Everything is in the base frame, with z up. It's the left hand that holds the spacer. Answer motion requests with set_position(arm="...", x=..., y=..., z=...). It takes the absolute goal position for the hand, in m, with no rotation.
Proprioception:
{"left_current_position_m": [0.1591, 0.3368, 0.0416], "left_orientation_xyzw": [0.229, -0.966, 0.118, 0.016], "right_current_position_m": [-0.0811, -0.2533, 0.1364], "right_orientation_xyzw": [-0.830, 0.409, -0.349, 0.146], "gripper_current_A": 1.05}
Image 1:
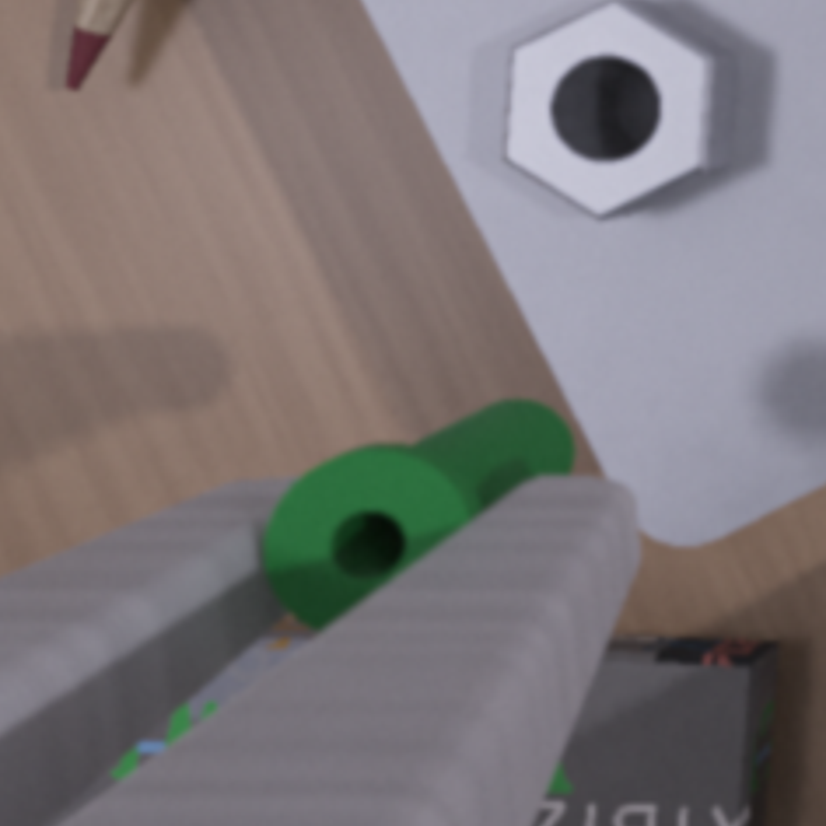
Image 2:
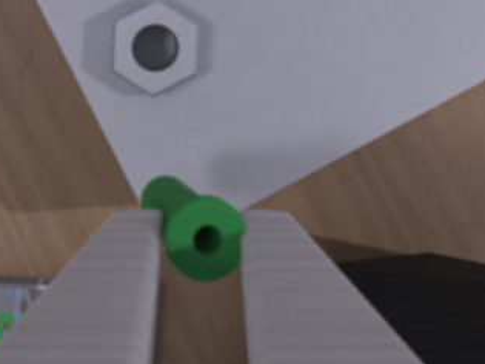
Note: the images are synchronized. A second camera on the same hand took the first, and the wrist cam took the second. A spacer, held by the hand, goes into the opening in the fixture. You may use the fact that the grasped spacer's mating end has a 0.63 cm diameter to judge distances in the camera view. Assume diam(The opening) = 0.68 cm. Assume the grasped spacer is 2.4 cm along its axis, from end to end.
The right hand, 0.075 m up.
set_position(arm="right", x=-0.0811, y=-0.2533, z=0.2114)
